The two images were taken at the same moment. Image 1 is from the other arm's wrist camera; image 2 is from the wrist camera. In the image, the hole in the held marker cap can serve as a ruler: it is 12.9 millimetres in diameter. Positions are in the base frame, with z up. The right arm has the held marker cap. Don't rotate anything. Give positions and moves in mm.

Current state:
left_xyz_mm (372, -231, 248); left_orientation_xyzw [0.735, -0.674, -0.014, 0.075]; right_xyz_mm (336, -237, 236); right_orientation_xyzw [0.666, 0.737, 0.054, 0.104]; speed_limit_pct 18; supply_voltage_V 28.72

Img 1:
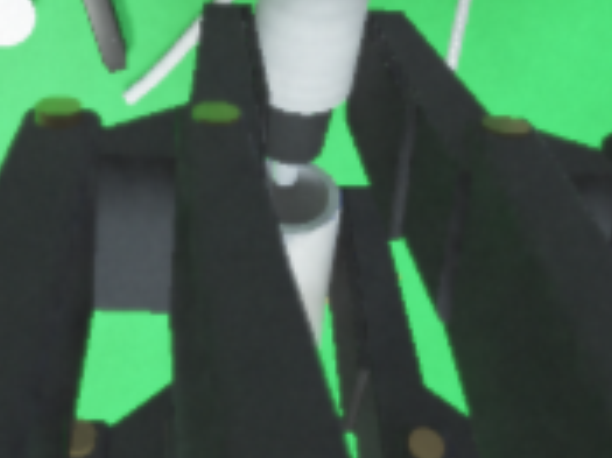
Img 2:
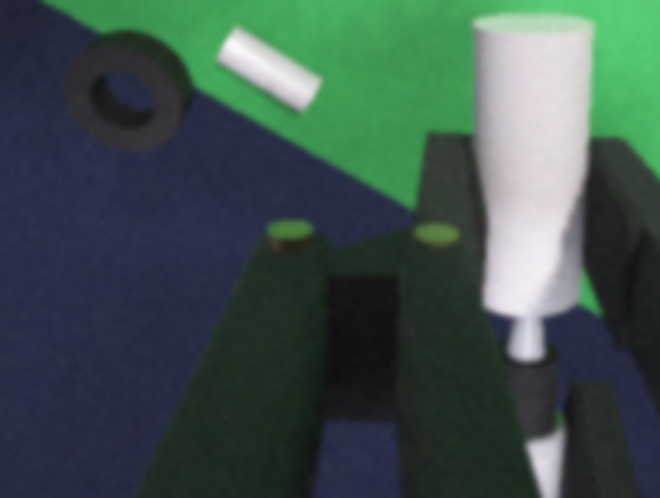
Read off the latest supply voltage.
28.72 V
